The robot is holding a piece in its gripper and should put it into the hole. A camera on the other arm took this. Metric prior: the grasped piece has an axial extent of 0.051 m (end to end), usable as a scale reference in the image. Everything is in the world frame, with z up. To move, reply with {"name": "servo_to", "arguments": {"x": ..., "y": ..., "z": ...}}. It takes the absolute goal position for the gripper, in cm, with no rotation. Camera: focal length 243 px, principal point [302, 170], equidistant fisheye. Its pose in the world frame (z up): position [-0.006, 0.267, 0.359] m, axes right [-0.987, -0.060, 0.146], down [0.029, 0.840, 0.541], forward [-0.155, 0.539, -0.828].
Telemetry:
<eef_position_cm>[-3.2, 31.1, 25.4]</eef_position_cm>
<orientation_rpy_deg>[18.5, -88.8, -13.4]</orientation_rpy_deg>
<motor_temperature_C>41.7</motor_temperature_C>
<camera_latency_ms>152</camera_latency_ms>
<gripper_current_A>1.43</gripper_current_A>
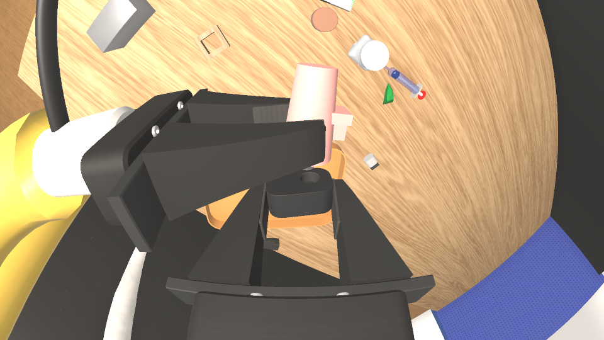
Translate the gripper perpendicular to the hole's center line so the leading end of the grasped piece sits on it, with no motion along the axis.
{"name": "servo_to", "arguments": {"x": -3.6, "y": 31.1, "z": 24.8}}
